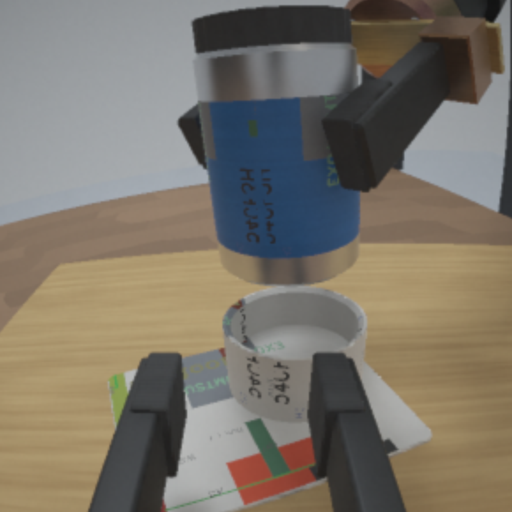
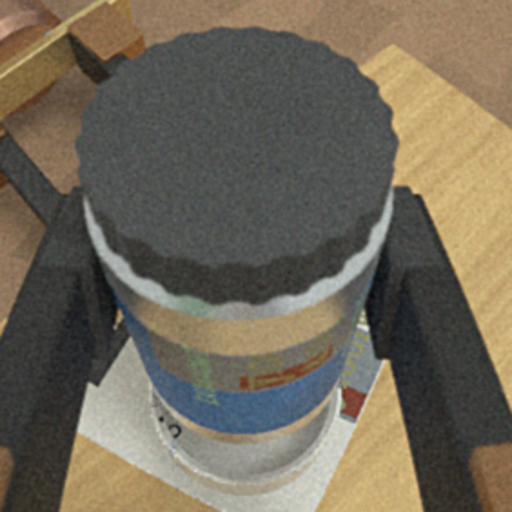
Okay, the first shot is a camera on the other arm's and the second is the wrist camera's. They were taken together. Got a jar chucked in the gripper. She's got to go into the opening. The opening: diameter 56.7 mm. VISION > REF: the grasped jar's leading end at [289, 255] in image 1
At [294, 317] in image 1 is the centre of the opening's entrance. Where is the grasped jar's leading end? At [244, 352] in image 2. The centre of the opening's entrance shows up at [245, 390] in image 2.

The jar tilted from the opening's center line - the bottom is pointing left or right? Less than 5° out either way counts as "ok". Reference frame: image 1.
ok

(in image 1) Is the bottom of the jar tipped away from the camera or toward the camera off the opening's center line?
away

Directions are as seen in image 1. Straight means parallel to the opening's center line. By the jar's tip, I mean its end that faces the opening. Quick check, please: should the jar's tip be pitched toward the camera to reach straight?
Yes

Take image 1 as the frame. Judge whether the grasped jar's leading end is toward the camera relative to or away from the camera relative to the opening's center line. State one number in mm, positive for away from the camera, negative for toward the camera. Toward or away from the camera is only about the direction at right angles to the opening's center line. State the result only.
-2.3
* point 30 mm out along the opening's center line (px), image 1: [293, 253]
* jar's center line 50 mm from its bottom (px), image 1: [281, 131]
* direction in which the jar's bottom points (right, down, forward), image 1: [0.10, 0.79, 0.61]
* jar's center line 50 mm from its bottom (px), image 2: [241, 263]
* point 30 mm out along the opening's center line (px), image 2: [245, 361]
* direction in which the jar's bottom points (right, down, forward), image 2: [0.02, 0.61, 0.79]
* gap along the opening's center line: 30.2 mm
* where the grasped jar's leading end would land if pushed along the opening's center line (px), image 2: [244, 382]
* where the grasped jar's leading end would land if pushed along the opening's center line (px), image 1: [291, 320]
